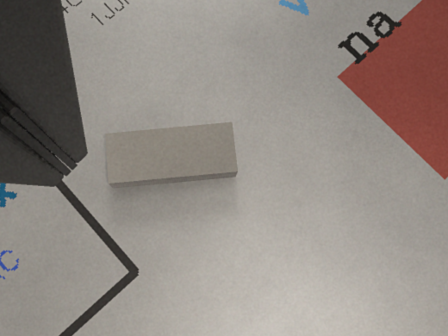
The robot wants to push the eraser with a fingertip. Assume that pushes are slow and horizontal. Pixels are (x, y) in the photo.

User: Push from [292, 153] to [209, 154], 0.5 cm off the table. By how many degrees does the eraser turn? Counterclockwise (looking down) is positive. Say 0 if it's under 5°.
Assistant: 0
